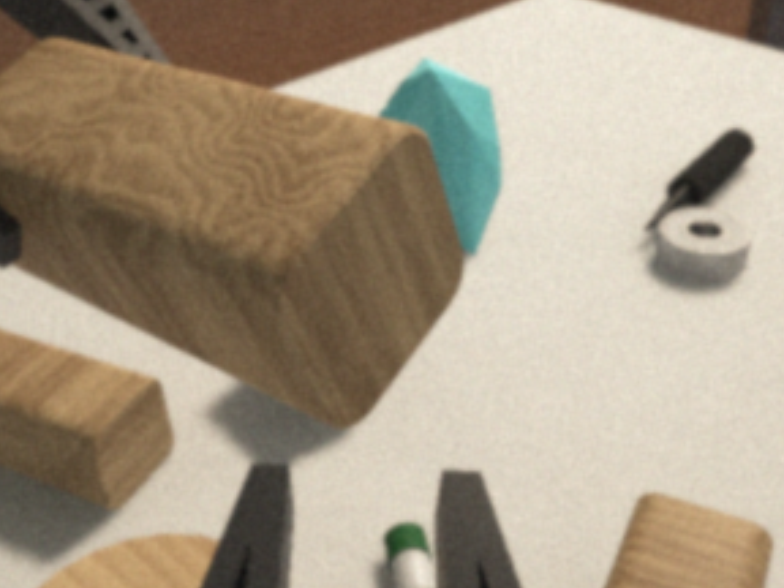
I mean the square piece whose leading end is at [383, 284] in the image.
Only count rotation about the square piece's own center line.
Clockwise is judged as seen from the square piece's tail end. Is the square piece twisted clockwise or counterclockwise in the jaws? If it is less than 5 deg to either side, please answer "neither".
clockwise

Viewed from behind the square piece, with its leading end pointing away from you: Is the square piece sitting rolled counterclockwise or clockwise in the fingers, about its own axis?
clockwise

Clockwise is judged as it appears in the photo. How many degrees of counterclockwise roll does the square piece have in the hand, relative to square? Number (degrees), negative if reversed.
+12

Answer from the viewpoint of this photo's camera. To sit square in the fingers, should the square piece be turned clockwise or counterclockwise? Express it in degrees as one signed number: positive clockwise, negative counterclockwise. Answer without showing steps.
+12
